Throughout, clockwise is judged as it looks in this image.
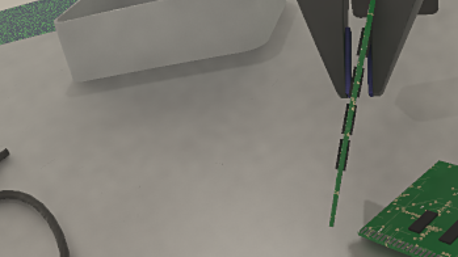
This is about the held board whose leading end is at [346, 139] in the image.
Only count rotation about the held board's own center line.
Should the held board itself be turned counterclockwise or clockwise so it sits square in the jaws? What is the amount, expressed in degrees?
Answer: counterclockwise, 15.6°
